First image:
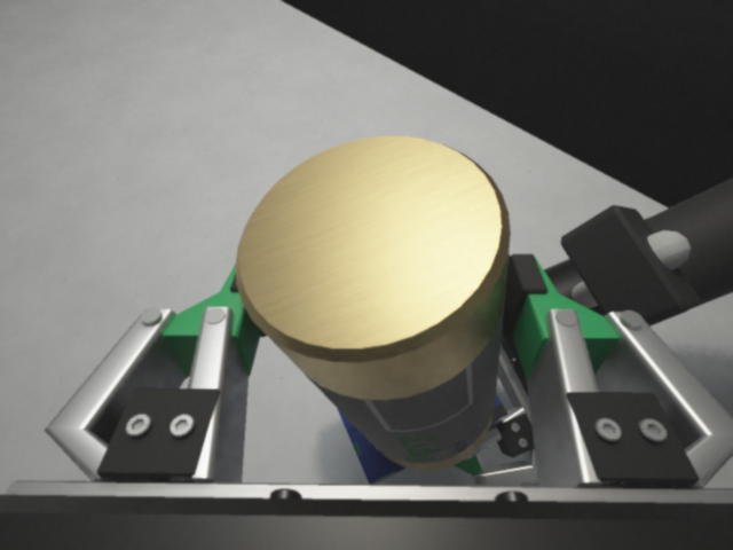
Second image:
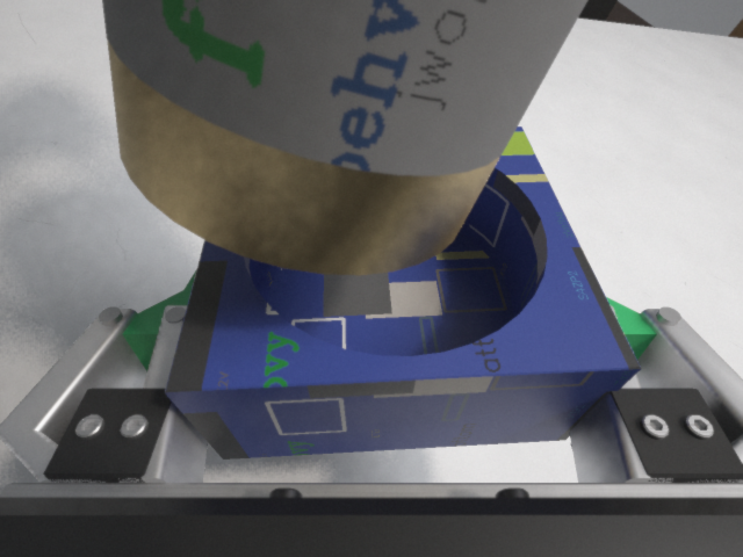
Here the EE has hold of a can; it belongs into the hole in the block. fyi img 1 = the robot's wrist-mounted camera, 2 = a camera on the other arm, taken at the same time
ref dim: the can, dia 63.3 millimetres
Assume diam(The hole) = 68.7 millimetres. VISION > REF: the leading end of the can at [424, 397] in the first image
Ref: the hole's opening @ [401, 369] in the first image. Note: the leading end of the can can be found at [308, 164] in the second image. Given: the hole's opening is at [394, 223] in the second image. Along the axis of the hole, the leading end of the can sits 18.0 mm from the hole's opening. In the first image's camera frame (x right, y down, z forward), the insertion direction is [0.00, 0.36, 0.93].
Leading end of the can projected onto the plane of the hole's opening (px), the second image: [316, 230]
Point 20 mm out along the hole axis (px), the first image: [404, 364]
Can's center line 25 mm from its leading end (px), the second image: [338, 26]
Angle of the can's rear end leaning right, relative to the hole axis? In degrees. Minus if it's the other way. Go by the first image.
-12
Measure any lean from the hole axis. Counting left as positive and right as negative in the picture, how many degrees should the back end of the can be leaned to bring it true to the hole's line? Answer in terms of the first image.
-12°
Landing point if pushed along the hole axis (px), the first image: [420, 400]
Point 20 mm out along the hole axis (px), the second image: [398, 148]
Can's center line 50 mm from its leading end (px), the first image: [410, 357]
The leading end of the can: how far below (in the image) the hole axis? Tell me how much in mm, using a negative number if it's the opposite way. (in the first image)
+15.4
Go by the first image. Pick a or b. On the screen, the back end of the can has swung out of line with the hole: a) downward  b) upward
b
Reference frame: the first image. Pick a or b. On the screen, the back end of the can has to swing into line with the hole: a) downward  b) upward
a
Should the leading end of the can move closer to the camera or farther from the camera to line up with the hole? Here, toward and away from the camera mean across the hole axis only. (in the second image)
Farther
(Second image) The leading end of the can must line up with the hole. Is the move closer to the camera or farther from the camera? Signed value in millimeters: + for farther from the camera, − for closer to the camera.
+1.8
